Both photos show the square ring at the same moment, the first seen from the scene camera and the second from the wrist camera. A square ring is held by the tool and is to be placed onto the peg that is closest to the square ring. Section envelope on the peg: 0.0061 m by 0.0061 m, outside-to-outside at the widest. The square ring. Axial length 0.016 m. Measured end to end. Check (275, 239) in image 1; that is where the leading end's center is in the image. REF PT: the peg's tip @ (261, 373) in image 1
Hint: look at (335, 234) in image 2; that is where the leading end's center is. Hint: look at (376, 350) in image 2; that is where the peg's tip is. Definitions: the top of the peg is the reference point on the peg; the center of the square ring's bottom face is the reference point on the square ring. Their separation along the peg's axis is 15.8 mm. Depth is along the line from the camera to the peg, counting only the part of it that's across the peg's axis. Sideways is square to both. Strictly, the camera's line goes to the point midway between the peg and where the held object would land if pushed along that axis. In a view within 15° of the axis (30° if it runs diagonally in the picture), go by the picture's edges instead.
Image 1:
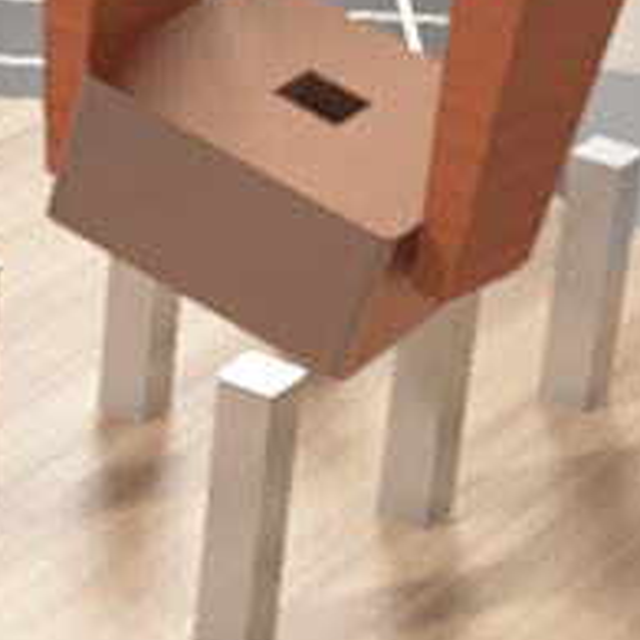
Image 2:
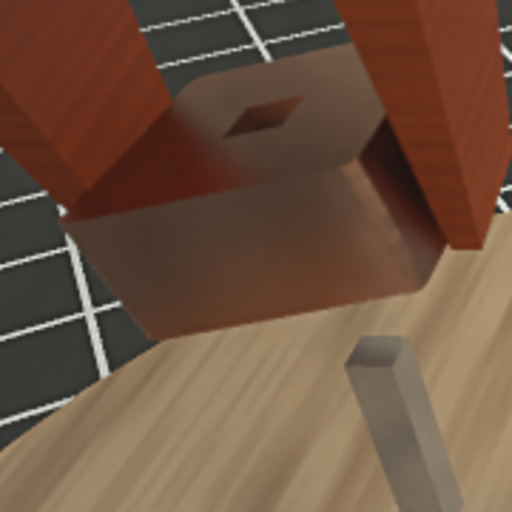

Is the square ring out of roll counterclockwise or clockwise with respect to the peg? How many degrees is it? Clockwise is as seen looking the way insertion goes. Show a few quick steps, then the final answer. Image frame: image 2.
Across its leading end, its midline runs from (209, 259) to (467, 208)
Matched to the peg, that would run from (211, 255) to (465, 211)
So it's rolled about 3° counterclockwise
=> 3° counterclockwise
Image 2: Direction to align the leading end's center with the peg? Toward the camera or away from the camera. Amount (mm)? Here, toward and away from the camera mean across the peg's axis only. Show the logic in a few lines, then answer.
Image 2: leading end at (335, 234), peg at (376, 350)
Image 1: leading end at (275, 239), peg at (261, 373)
Let g be the gap along the axis, d the offset away from image 2's camera, and s the offset to the right in image 2
s ≈ 0.0 mm
In image 2 it looks 14.6 mm out along the axis: 0.82 g + 0.58 d = 14.6
In image 1 it looks 12.7 mm out along the axis: 0.9 g - 0.44 d - 0.01 s = 12.7
Solving: g = 15.6 mm, d = 3.1 mm
=> 3.1 mm toward
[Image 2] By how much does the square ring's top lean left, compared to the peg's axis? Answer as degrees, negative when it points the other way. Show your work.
Leading end at (335, 234)
10 mm back along its center line: (291, 162)
If it were straight, that would be at (309, 160)
The difference has a component of 17.7 px left
At about 9.44 px/mm, that's 17.7 / 9.44 = 1.9 mm
Its top leans asin(1.9 / 10) = 11° that way, so its leading end points right
=> 11
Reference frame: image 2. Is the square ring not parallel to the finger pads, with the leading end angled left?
No
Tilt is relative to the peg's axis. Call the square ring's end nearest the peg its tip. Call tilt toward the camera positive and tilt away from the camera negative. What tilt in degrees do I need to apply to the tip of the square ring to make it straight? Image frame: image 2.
-6°
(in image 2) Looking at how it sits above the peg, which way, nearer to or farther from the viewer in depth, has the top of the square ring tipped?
Away from the viewer
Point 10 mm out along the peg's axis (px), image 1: (270, 281)
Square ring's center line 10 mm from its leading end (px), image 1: (305, 151)
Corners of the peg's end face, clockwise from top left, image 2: (362, 335), (409, 336), (392, 367), (343, 365)
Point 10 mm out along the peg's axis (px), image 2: (354, 286)
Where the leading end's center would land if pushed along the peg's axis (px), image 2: (372, 337)
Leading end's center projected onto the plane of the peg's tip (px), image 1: (260, 387)
